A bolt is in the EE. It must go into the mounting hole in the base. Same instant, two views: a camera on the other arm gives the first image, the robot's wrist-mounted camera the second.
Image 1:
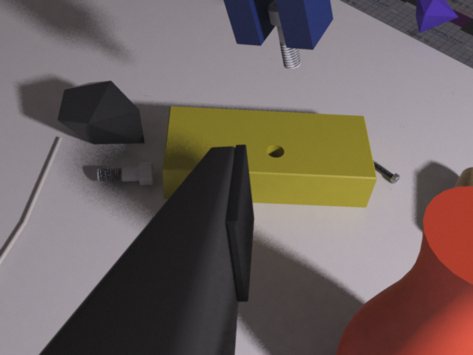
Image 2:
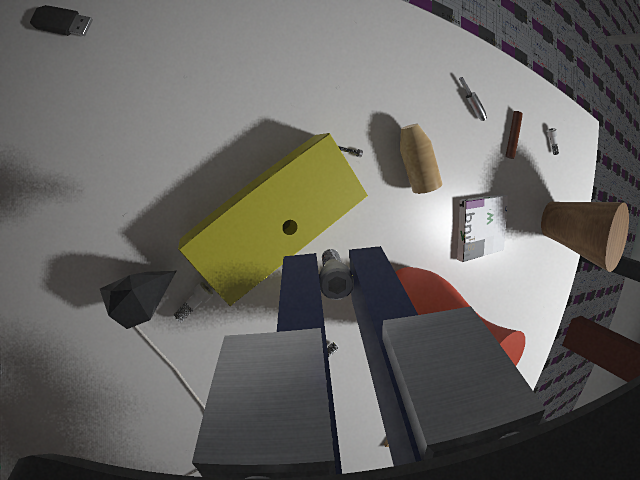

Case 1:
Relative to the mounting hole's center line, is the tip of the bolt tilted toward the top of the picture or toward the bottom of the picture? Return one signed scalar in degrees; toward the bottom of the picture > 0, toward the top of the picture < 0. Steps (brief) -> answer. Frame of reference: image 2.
Tip at (330, 257)
20 mm back along its center line: (334, 274)
If it were straight, that would be at (350, 271)
The difference has a component of 1.4 px toward the bottom of the picture
At about 2.44 px/mm, that's 1.4 / 2.44 = 0.6 mm
Its tail end leans asin(0.6 / 20) = 2° that way, so its tip points toward the top of the picture
=> -2
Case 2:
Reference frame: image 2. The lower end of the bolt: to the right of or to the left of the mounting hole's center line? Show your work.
Tip at (330, 257), mounting hole at (289, 227)
Gap along the axis ≈ 59.3 mm
Pushed straight in, it lands at (292, 228)
Its miss has a component of 2.5 px to the right
Scale that way ≈ 1.61 px/mm
Offset = 2.5 / 1.61 = 1.6 mm
=> Right
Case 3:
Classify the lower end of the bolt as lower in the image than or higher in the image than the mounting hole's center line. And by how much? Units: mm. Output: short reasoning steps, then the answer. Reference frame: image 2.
Tip at (330, 257), mounting hole at (289, 227)
Gap along the axis ≈ 59.3 mm
Pushed straight in, it lands at (292, 228)
Its miss has a component of 1.4 px toward the bottom of the picture
Scale that way ≈ 1.63 px/mm
Offset = 1.4 / 1.63 = 0.9 mm
=> Lower, 0.9 mm
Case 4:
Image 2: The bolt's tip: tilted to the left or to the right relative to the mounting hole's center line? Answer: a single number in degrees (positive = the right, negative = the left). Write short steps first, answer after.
Tip at (330, 257)
20 mm back along its center line: (334, 274)
If it were straight, that would be at (350, 271)
The difference has a component of 14.9 px to the left
At about 2.4 px/mm, that's 14.9 / 2.4 = 6.2 mm
Its tail end leans asin(6.2 / 20) = 18° that way, so its tip points to the right
=> 18
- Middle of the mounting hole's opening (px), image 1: (275, 151)
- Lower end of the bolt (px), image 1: (292, 64)
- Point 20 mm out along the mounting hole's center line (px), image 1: (280, 124)
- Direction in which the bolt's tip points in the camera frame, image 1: [0.21, 0.74, 0.63]
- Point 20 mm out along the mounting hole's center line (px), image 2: (300, 235)
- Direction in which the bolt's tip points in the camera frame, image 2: [-0.05, -0.28, 0.96]
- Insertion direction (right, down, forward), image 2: [-0.36, -0.24, 0.90]
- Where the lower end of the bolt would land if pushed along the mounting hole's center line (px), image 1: (277, 153)
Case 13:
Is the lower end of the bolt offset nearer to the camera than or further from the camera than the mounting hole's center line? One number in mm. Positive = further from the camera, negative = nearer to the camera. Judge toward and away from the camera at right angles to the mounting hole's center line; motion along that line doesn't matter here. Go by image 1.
-1.4
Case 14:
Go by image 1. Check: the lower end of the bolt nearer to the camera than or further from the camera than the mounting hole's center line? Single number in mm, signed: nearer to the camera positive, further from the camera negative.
1.4
